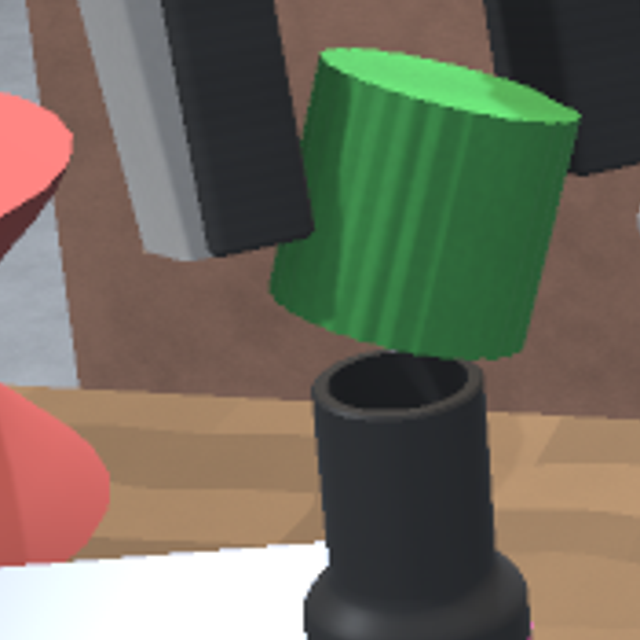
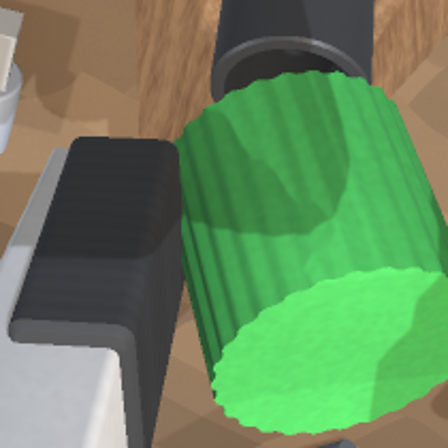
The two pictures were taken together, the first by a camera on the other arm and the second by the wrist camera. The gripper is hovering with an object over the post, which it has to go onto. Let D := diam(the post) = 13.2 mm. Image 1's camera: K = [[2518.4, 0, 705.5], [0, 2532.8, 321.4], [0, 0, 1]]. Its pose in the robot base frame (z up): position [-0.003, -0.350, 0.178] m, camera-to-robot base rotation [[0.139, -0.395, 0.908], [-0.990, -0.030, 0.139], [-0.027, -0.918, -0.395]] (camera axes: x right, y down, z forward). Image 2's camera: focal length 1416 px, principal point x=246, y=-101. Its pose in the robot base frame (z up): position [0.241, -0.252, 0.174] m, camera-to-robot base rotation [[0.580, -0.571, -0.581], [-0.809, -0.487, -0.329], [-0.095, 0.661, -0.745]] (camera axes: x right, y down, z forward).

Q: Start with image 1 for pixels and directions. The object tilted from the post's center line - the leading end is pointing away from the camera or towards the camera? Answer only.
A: towards

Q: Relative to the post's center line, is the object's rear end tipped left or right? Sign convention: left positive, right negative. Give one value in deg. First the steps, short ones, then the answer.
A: Leading end at x=397, y=316
10 mm back along its center line: x=427, y=188
If it were straight, that would be at x=386, y=190
The difference has a component of 40.3 px right
At about 13.61 px/mm, that's 40.3 / 13.61 = 3.0 mm
Its rear end leans asin(3.0 / 10) = 17° that way, so its leading end points left
=> -17

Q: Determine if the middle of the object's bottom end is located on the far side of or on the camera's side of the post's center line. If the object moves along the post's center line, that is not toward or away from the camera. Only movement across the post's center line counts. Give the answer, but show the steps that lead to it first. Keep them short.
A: Image 1: leading end at x=397, y=316, post at x=397, y=380
Image 2: leading end at x=284, y=158, post at x=289, y=93
Let g be the gap along the axis, d the offset away from image 1's camera, and s the offset to the right in image 1
s ≈ 0.4 mm
In image 1 it looks 4.8 mm out along the axis: 0.91 g + 0.41 d = 4.8
In image 2 it looks 5.0 mm out along the axis: 0.76 g - 0.62 d + 0.19 s = 5.0
Solving: g = 5.7 mm, d = -1.0 mm
=> camera's side
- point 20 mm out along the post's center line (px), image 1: x=377, y=130
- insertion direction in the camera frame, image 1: [0.03, 0.92, 0.40]
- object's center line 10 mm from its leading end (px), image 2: x=318, y=261
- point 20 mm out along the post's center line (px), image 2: x=269, y=309
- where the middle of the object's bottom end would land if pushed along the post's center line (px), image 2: x=289, y=102
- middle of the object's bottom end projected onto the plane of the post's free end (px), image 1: x=402, y=385

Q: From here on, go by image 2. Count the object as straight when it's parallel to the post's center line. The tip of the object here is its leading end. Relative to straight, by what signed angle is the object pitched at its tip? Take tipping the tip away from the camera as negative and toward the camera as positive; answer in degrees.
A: -2°
